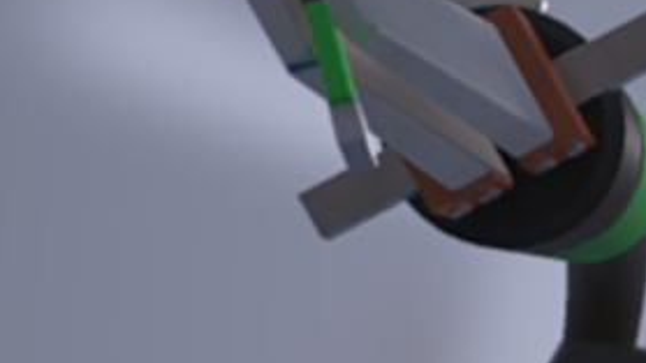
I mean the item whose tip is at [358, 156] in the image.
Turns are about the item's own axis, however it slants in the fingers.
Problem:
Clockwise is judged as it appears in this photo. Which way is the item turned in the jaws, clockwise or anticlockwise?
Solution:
Clockwise
